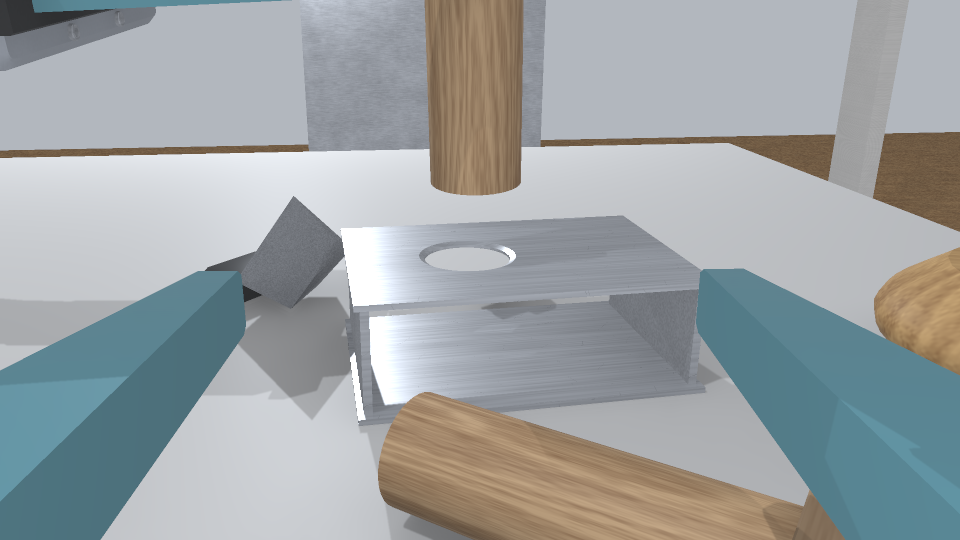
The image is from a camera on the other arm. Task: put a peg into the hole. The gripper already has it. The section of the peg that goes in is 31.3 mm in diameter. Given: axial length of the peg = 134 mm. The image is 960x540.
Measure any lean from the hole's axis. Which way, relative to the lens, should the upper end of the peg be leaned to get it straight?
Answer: Away from the lens

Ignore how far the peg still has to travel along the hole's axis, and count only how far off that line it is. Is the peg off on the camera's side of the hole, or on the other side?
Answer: the camera's side

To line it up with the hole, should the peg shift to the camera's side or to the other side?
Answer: the other side

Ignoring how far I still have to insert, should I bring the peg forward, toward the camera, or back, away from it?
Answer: I should bring it back.

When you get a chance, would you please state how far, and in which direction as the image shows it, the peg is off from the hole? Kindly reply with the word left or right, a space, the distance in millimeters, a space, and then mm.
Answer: right 2.8 mm
